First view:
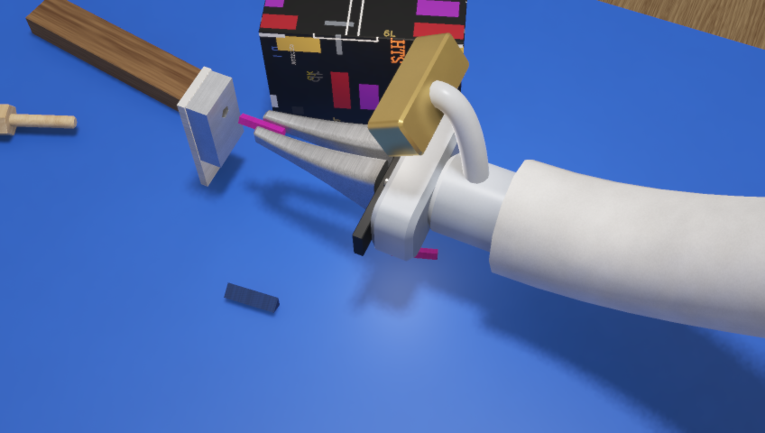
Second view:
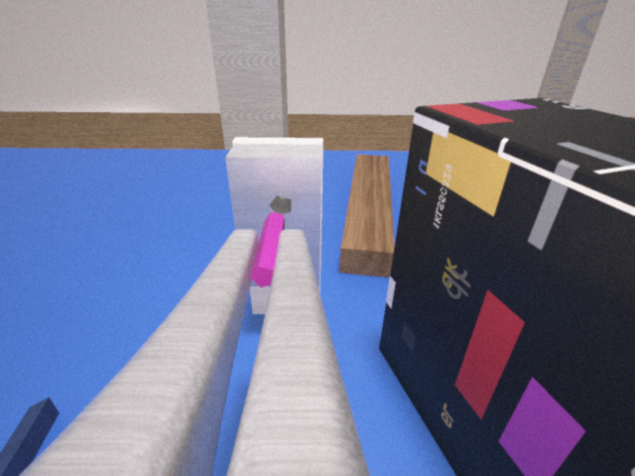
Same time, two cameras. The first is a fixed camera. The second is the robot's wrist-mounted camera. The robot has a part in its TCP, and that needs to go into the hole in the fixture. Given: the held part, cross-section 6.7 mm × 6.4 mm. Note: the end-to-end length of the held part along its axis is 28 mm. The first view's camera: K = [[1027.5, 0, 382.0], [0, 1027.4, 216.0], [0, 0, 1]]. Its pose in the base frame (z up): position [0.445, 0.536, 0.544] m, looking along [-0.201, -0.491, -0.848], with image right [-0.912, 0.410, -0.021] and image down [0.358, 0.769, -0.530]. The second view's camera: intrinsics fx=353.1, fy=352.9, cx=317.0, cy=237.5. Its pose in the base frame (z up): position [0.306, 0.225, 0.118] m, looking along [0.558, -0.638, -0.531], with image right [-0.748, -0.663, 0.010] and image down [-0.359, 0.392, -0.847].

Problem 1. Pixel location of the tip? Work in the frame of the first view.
(240, 118)
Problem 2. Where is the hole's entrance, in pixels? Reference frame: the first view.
(225, 112)
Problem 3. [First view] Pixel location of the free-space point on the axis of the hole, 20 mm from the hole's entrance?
(255, 122)
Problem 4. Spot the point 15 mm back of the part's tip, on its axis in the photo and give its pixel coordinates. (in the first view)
(263, 127)
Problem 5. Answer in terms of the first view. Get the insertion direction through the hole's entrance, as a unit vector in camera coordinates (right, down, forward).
[-0.91, -0.34, 0.23]
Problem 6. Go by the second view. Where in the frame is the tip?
(275, 221)
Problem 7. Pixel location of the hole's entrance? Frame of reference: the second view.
(281, 205)
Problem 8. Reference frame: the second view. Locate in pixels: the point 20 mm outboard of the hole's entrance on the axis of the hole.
(275, 236)
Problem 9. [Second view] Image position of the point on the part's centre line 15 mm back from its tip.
(270, 247)
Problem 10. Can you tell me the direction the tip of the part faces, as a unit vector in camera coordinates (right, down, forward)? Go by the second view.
[0.00, -0.53, 0.85]
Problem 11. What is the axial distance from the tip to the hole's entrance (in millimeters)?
11.1
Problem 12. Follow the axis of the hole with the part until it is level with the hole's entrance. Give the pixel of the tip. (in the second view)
(278, 205)
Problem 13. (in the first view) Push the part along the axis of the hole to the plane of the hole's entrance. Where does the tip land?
(224, 112)
